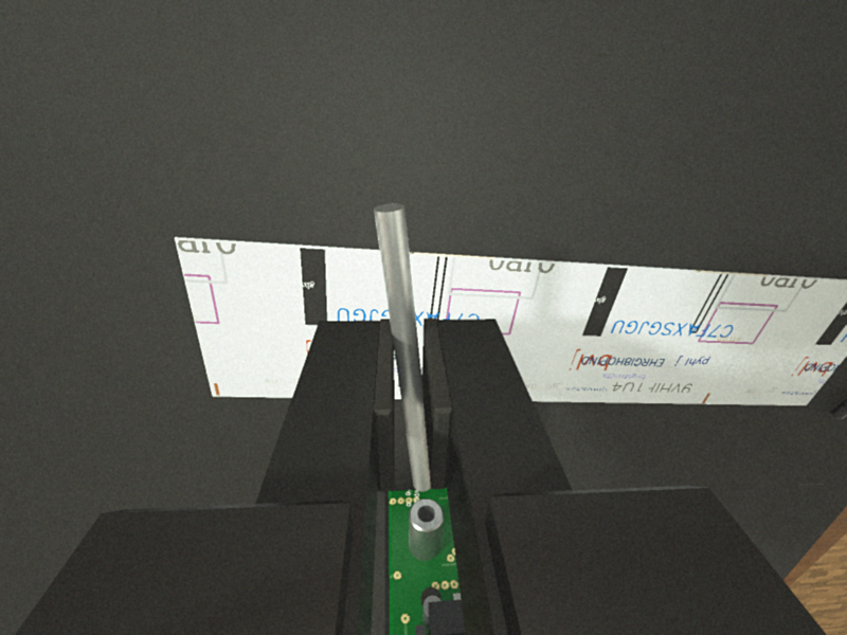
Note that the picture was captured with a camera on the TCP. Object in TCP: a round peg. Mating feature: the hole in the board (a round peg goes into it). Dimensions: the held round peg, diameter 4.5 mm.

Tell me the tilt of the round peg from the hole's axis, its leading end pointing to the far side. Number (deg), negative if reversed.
+1
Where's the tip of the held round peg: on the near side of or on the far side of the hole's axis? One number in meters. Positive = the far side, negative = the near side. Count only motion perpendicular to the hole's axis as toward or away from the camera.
-0.003
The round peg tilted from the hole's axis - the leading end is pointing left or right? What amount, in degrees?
6° right
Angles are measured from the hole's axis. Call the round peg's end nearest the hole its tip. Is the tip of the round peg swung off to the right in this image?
Yes.
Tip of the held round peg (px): x=422, y=482
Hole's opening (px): x=426, y=513
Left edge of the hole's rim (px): x=417, y=513
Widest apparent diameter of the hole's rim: 18 px
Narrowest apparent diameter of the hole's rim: 17 px
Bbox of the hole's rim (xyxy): [417, 505, 435, 522]
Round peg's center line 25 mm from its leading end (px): x=413, y=404
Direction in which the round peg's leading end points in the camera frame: [0.08, 0.85, 0.52]
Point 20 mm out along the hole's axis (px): x=428, y=463
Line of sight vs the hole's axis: 32°
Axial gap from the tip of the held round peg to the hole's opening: 0.017 m
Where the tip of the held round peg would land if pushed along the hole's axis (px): x=421, y=524
